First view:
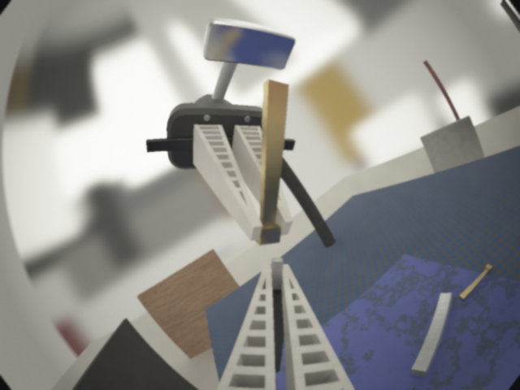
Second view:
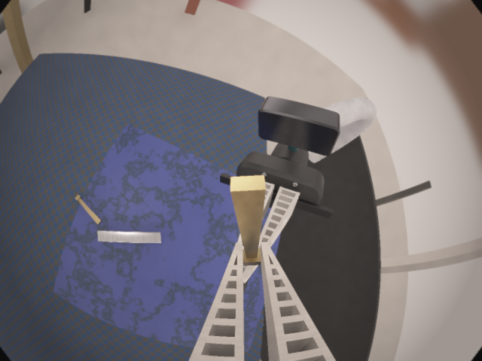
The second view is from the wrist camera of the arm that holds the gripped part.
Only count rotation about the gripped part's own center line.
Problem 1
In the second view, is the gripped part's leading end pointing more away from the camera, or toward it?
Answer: Away
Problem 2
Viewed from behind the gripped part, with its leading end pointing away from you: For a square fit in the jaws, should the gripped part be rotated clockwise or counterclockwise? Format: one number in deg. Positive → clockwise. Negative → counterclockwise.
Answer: 0.5
